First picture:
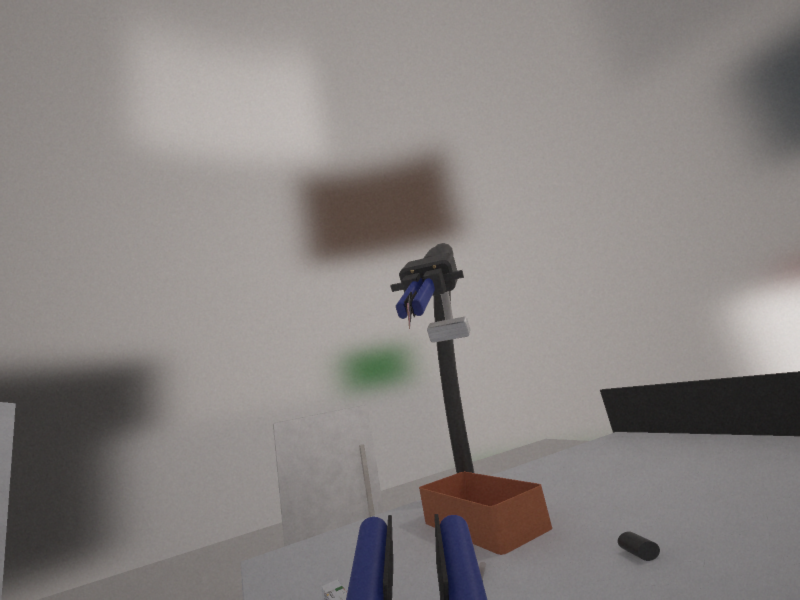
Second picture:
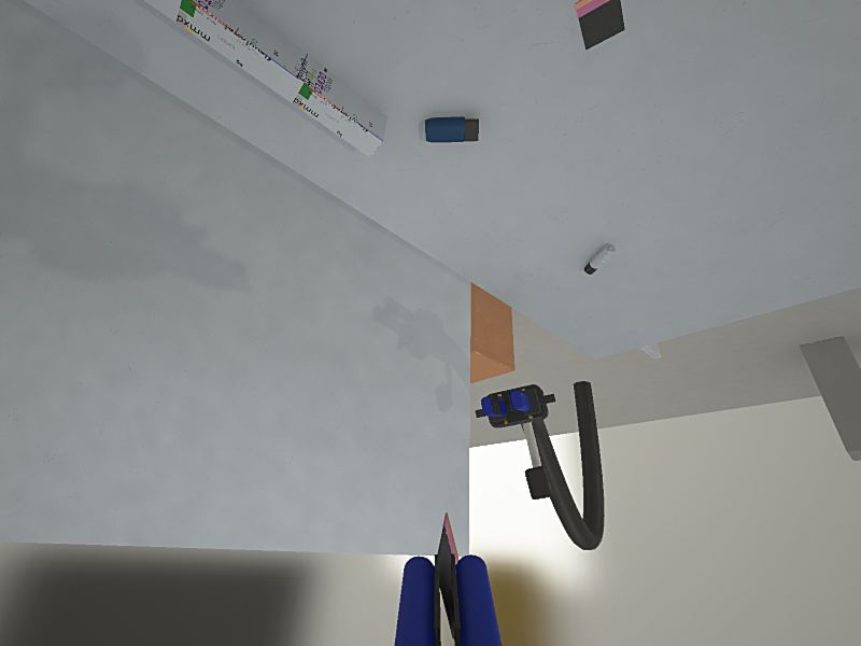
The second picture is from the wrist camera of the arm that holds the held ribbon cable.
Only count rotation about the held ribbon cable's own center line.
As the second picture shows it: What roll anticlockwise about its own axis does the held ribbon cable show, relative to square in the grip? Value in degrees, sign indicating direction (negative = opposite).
12

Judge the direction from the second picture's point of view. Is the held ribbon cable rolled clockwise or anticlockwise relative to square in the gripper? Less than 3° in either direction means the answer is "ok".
anticlockwise
